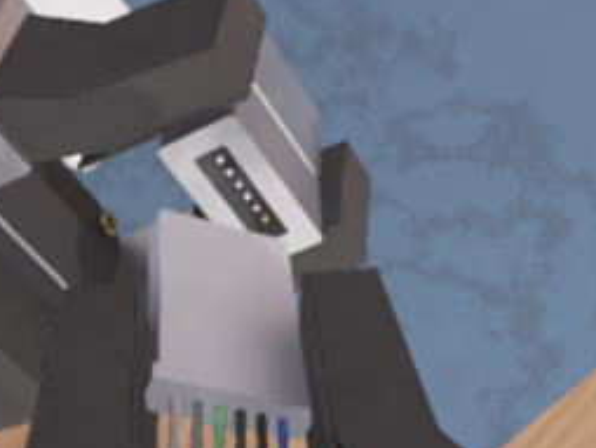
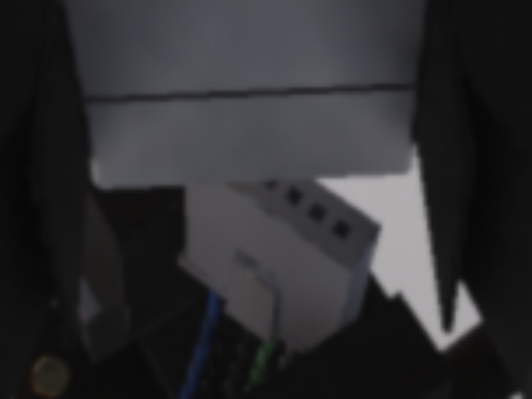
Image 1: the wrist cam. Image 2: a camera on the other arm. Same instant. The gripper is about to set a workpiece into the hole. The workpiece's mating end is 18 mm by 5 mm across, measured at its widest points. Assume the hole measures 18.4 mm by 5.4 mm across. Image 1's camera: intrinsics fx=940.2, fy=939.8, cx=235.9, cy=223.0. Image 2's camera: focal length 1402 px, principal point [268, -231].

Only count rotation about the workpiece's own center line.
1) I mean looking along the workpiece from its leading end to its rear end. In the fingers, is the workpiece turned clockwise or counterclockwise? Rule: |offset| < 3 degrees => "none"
Counterclockwise

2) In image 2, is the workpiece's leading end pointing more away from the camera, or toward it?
Toward
